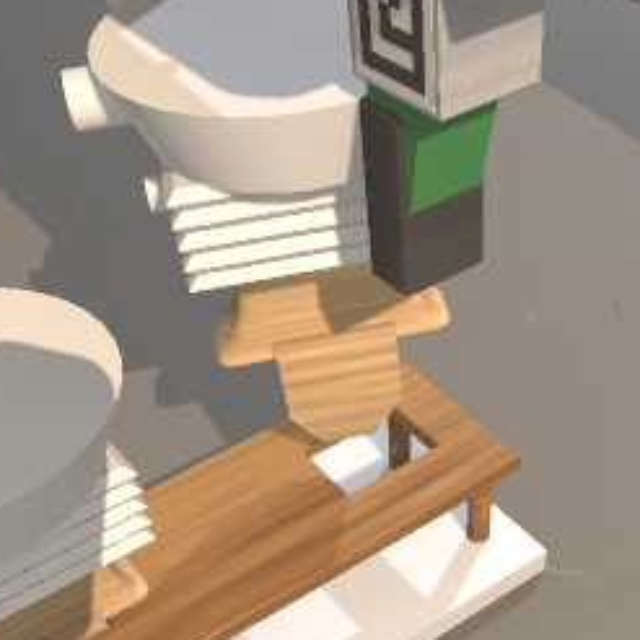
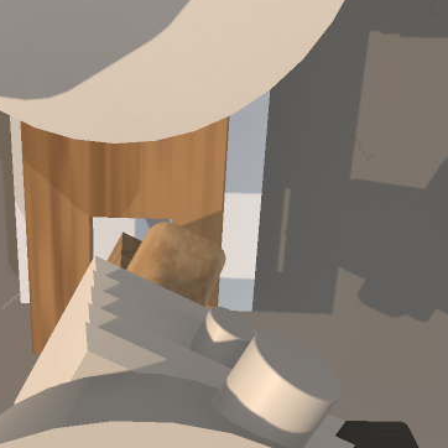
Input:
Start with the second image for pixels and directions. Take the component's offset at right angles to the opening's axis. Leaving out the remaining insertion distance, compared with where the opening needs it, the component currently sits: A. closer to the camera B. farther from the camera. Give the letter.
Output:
A

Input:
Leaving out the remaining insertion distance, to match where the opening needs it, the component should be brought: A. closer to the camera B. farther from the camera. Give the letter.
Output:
B

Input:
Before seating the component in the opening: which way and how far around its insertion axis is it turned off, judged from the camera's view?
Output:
clockwise 27°

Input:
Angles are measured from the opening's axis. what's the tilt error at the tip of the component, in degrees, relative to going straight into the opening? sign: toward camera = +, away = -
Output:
-3°

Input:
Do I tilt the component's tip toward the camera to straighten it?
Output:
Yes.

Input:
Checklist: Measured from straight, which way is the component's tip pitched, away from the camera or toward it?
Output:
The tip is pitched 3° away from the camera.

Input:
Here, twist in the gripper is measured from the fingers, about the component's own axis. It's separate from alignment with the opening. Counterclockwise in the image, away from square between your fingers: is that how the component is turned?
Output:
No

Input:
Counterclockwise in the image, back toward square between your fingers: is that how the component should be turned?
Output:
Yes
